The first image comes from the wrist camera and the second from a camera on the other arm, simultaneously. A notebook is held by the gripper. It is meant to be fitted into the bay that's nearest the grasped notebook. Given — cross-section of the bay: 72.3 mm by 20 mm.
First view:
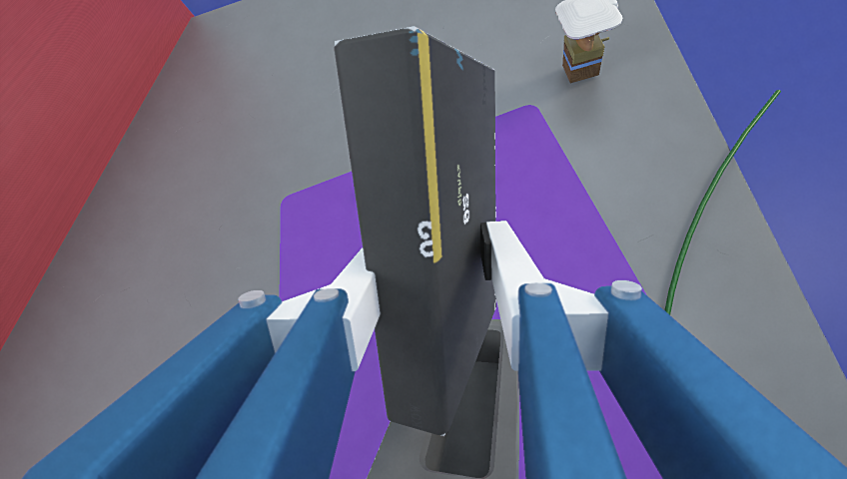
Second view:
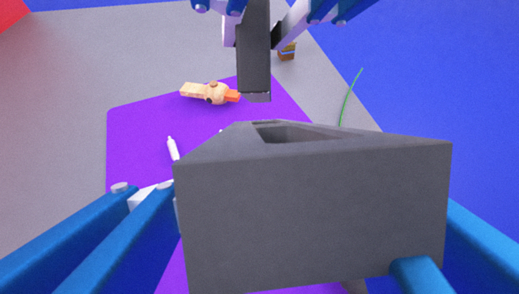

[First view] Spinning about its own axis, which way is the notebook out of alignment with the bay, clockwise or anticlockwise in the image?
It's out clockwise.
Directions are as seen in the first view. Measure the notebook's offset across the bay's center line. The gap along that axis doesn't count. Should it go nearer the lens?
No
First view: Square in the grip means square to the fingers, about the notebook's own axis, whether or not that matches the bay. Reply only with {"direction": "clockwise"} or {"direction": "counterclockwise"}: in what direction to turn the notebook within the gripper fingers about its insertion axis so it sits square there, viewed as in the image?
{"direction": "counterclockwise"}
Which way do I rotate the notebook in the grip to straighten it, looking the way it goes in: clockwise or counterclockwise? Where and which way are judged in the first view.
counterclockwise
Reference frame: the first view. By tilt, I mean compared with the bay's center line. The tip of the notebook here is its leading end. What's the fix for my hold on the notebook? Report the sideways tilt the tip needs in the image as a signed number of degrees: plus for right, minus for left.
3°
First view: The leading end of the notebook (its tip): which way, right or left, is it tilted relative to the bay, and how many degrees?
Left, 3°
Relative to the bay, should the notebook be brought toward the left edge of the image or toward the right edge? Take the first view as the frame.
It should be brought toward the right edge.
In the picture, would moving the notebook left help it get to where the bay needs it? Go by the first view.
No
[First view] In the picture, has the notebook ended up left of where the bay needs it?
Yes
